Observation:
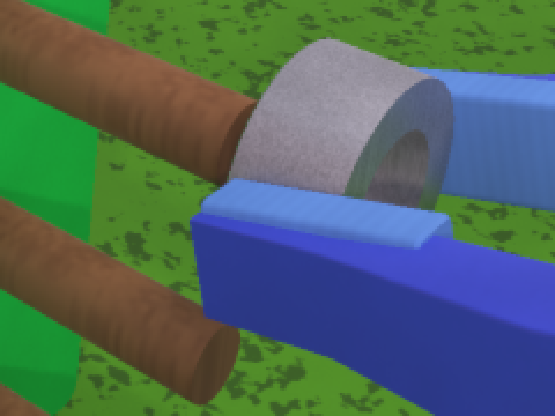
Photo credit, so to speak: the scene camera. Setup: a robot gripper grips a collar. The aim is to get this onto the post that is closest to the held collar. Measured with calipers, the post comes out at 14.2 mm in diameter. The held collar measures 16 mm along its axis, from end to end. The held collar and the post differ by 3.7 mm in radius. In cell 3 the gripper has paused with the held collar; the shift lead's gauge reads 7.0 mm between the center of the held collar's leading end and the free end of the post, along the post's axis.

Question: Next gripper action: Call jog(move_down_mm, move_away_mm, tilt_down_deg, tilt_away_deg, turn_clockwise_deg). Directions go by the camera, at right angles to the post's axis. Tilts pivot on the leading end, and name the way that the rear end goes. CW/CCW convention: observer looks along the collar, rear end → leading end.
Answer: jog(1.5, -0.6, 0, 0, 0)
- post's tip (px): (243, 146)
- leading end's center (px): (290, 156)
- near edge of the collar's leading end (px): (241, 133)
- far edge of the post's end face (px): (261, 154)
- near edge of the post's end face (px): (224, 137)
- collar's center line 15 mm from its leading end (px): (384, 198)
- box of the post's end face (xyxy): [217, 101, 269, 190]
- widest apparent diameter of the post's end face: 94 px
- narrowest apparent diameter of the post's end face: 40 px
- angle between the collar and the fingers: 17°
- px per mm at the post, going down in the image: 6.7
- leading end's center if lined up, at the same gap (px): (284, 164)
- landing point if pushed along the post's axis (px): (249, 137)
